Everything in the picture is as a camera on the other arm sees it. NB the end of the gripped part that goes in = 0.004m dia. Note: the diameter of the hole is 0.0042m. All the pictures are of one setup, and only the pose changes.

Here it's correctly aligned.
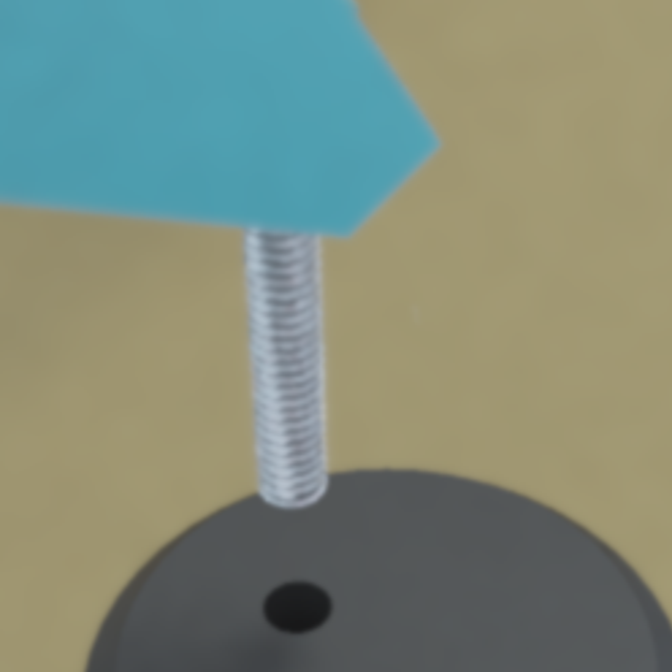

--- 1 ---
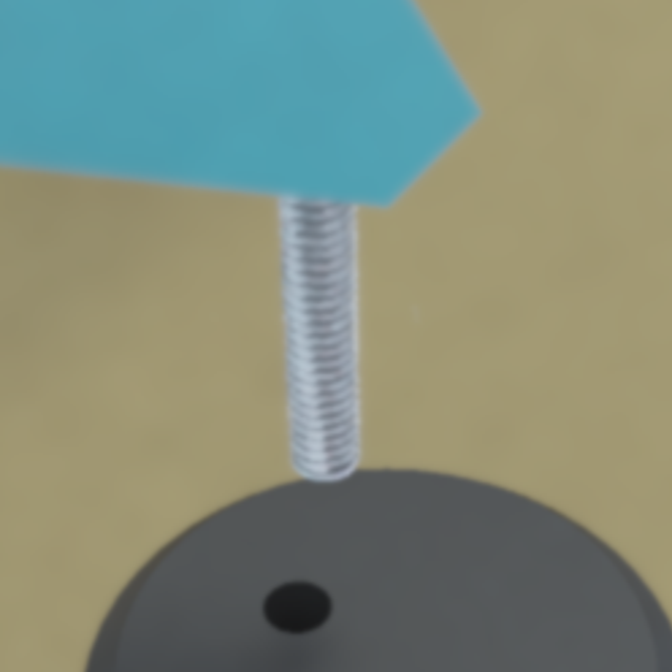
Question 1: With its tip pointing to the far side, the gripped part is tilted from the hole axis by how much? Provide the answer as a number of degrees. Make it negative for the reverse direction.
0
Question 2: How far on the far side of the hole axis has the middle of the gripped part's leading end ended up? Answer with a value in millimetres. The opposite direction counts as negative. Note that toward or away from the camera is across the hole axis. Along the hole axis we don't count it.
0.5
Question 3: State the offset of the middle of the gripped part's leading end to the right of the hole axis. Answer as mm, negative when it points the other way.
1.9
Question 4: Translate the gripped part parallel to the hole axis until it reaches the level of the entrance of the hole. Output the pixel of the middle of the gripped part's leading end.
[329, 600]
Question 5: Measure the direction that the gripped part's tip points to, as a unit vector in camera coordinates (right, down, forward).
[-0.01, 0.78, 0.63]

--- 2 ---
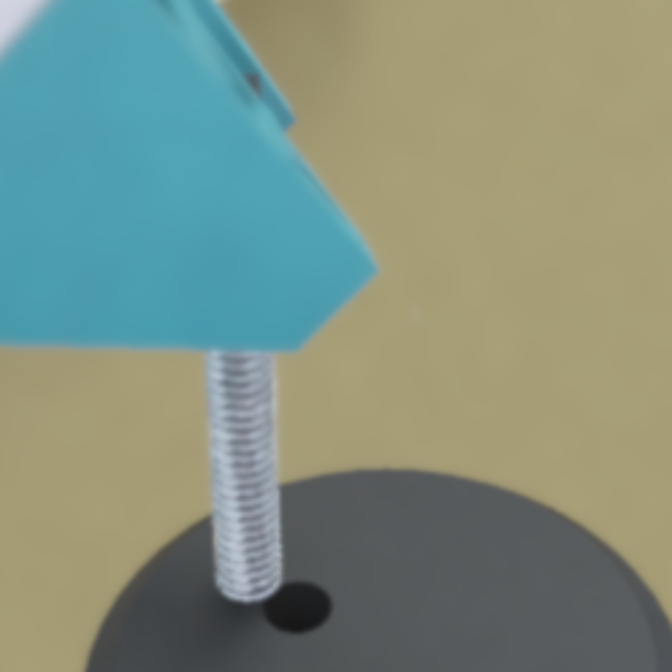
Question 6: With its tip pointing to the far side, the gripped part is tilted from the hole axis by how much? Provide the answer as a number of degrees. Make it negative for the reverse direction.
-4
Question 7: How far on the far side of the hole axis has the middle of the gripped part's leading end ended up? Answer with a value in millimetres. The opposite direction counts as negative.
2.2
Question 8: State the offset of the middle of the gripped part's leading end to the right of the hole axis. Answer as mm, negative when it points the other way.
-2.9
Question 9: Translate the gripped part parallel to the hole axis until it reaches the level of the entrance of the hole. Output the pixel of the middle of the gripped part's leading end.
[248, 583]
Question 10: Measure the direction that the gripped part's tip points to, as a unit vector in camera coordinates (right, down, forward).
[-0.02, 0.82, 0.57]

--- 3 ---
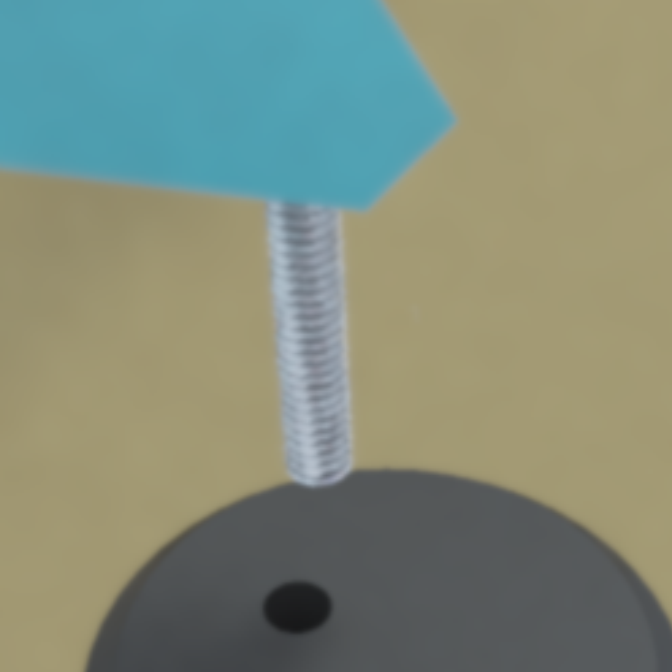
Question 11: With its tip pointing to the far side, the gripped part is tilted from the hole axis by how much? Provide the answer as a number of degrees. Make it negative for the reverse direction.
-1
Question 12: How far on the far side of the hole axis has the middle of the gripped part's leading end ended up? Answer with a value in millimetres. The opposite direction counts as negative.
2.1
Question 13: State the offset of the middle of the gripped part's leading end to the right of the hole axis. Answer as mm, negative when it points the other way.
1.6
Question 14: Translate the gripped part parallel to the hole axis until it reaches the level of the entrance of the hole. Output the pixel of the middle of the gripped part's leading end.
[322, 579]
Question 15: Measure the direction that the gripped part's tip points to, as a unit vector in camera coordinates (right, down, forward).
[0.02, 0.79, 0.61]

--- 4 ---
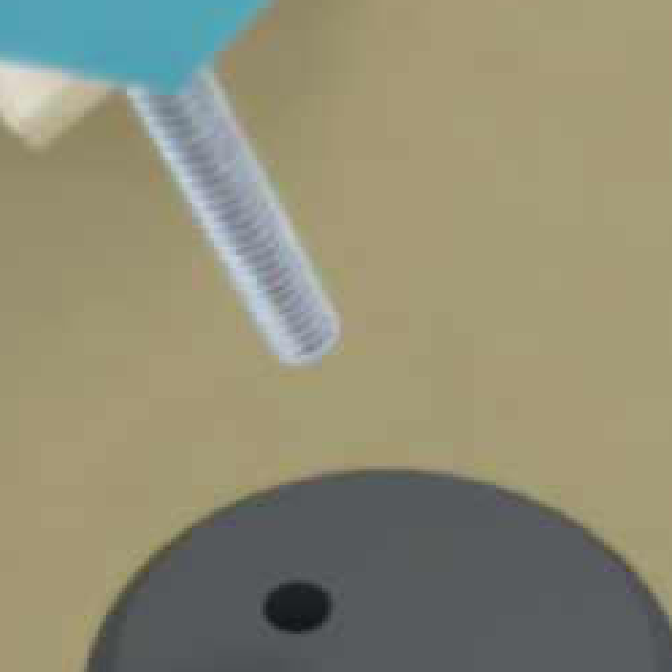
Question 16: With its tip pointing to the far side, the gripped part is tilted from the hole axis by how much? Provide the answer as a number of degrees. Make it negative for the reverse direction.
9
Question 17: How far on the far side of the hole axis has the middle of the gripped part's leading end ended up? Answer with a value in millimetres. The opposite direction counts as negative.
0.9
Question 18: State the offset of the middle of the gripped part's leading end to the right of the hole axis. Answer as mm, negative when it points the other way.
1.0
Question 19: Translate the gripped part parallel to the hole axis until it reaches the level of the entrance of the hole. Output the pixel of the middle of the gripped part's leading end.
[313, 595]
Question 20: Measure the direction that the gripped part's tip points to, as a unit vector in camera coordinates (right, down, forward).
[0.28, 0.63, 0.72]

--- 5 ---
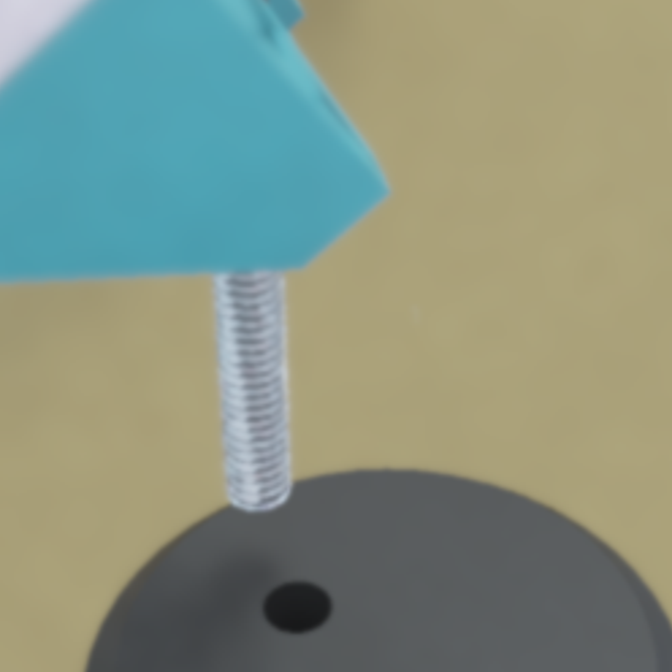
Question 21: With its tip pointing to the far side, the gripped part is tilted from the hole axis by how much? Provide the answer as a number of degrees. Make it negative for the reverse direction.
0
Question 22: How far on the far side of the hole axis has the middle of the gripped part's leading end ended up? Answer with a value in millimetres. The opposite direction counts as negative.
4.7
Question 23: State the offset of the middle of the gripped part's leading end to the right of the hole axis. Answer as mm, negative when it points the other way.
-2.0
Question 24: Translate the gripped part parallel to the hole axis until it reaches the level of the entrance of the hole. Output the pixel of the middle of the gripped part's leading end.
[262, 553]
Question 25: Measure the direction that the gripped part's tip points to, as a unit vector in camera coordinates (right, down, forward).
[-0.02, 0.78, 0.62]

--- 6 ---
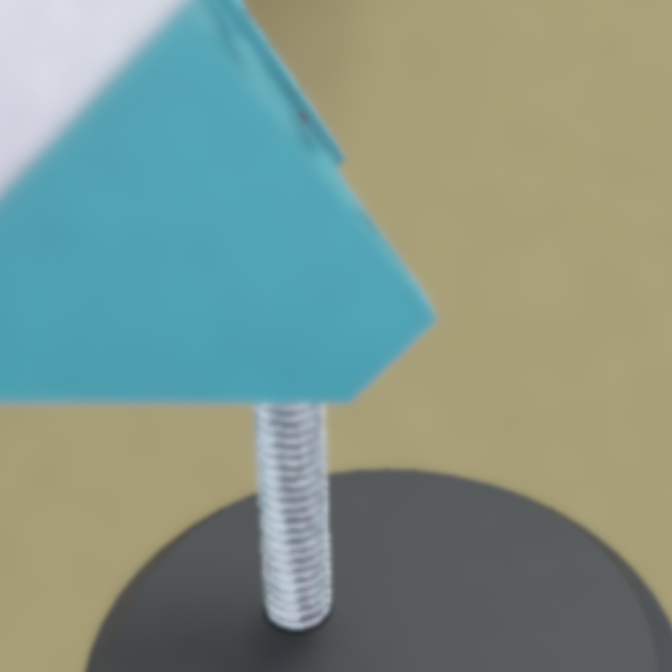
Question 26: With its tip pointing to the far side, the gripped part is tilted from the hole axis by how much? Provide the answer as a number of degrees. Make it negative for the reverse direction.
0
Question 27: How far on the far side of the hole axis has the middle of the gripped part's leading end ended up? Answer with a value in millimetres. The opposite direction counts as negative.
0.0
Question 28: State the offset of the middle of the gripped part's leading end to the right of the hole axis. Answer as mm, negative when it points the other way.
0.0
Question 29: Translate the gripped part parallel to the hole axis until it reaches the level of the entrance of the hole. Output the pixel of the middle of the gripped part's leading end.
[298, 607]
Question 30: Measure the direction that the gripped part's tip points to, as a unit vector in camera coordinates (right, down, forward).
[-0.01, 0.78, 0.62]

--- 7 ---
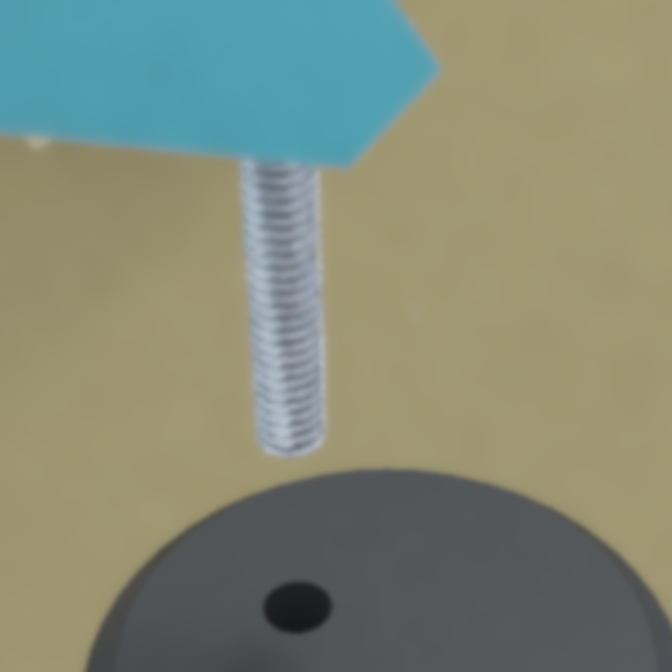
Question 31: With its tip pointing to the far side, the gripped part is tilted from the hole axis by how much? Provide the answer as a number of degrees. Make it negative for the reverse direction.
0
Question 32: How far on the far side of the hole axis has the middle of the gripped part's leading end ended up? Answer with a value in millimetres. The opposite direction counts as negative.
0.0
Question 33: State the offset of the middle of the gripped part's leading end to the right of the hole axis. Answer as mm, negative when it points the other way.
0.0
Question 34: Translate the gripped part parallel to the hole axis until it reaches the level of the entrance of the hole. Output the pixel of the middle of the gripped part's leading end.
[298, 606]
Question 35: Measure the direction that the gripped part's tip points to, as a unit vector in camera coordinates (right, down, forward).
[-0.01, 0.78, 0.62]
